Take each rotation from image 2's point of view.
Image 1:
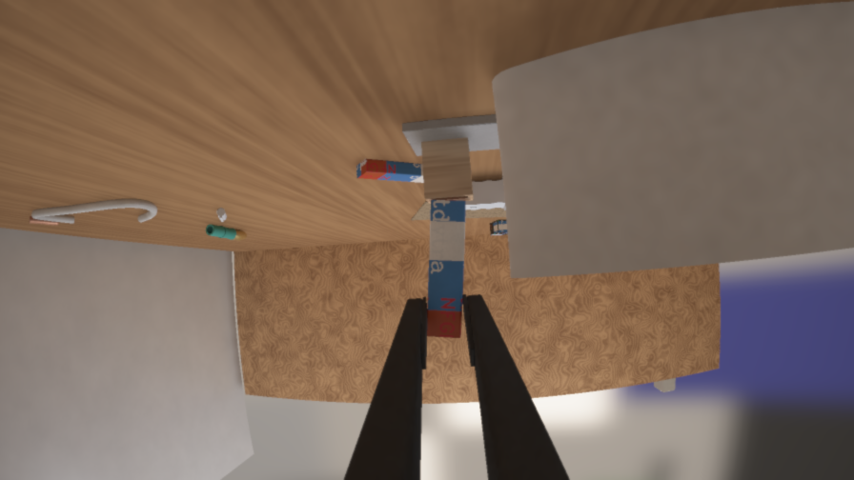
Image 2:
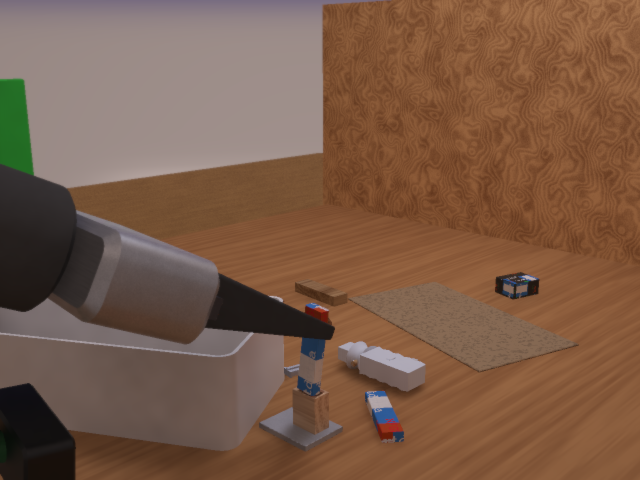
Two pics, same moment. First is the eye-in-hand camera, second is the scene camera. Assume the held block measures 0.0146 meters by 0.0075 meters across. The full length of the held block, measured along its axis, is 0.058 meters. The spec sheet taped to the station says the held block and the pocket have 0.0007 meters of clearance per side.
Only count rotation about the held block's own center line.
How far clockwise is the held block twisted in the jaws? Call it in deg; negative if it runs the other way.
-6
